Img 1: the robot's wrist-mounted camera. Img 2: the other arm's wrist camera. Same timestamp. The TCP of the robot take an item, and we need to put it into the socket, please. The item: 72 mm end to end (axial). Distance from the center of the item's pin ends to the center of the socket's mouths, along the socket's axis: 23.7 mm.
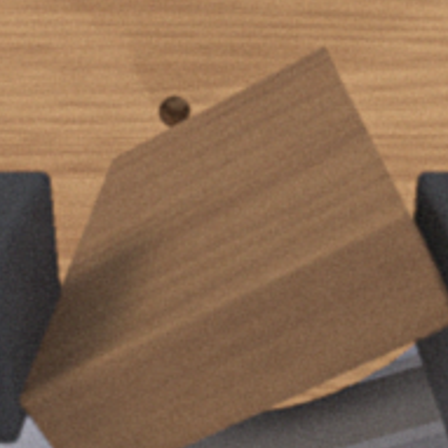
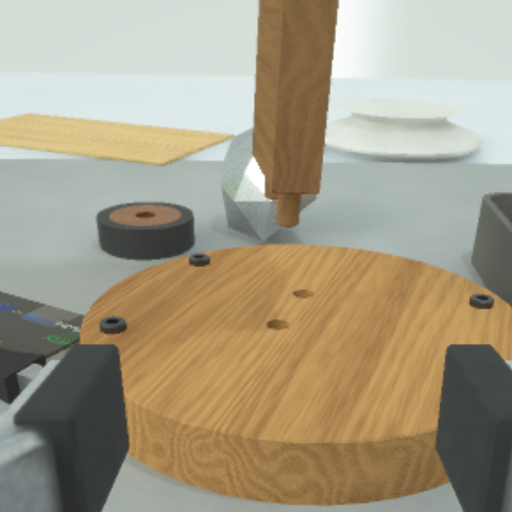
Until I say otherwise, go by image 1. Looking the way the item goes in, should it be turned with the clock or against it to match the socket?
With it
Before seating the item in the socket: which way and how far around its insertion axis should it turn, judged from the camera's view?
clockwise 28°
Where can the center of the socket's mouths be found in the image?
[233, 112]
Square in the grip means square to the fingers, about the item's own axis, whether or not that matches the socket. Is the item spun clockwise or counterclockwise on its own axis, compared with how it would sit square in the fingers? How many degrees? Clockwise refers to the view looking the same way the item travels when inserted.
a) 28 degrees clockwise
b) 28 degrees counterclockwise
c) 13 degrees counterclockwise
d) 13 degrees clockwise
b
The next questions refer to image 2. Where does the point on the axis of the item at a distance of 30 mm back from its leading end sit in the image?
[290, 63]
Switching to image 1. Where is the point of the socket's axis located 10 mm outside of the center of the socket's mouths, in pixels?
[233, 124]
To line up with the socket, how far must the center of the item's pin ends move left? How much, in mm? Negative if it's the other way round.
0
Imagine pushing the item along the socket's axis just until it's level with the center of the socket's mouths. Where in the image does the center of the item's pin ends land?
[233, 91]
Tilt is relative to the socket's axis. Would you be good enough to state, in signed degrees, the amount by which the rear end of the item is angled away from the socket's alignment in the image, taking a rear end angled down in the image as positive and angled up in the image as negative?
+3°
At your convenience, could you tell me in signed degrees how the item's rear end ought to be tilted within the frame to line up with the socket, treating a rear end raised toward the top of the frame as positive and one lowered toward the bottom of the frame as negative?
+3°
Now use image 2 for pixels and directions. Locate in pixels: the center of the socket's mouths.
[291, 308]
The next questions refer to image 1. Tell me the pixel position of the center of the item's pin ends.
[233, 119]
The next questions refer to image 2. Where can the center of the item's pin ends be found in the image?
[280, 210]
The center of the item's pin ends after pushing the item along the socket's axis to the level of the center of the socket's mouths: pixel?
[278, 306]
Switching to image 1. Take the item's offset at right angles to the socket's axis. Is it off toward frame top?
Yes
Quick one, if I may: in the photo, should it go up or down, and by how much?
Down, 3 mm
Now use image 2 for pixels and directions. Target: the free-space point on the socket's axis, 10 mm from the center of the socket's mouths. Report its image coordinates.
[292, 269]
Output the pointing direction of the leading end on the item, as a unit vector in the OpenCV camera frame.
[-0.07, 0.82, 0.56]
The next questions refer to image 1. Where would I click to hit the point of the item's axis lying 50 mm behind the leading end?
[233, 250]
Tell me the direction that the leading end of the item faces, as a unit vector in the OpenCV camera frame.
[0.00, -0.41, 0.91]
